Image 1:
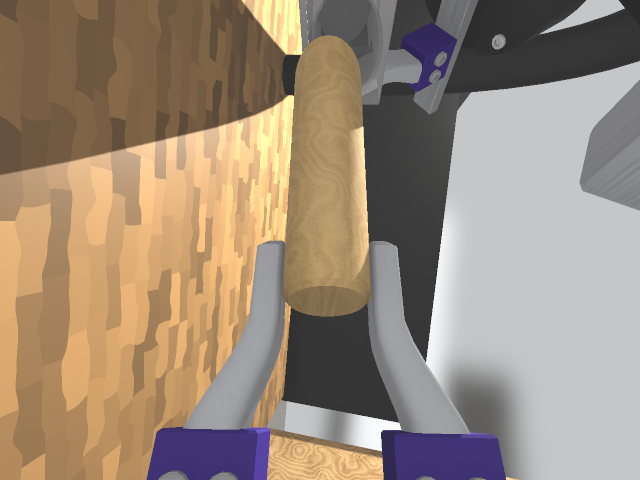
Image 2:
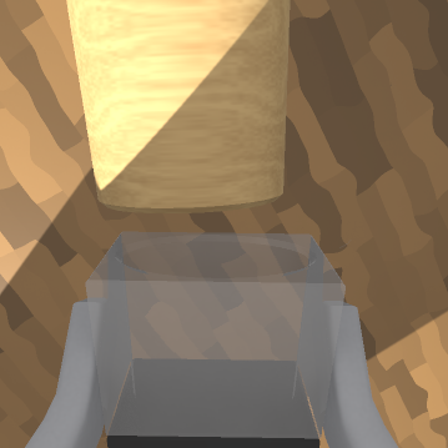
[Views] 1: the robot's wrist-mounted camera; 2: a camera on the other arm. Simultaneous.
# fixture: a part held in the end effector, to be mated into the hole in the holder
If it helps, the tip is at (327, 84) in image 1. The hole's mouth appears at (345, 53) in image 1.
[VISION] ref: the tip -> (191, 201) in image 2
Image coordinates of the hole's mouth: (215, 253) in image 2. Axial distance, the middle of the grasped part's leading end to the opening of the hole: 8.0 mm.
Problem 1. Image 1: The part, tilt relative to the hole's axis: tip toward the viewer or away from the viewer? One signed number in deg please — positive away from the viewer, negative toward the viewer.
-3
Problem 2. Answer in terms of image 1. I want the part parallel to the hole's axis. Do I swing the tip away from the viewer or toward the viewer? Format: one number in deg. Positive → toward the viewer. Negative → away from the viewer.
-3
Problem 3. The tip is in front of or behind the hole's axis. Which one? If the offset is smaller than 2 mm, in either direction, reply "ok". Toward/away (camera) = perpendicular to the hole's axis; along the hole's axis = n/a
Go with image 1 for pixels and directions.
Behind
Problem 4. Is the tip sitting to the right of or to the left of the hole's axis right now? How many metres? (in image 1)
0.0052 m left
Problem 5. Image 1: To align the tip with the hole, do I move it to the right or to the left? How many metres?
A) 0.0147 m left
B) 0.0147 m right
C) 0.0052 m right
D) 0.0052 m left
C
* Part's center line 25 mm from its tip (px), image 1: (327, 153)
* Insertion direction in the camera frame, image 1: [0.02, -0.90, 0.44]
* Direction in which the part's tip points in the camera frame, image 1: [0.01, -0.92, 0.39]
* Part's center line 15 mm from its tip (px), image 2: (185, 108)
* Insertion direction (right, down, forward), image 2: [-0.01, 0.90, 0.44]
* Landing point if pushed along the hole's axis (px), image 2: (191, 244)
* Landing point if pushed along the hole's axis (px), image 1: (328, 66)
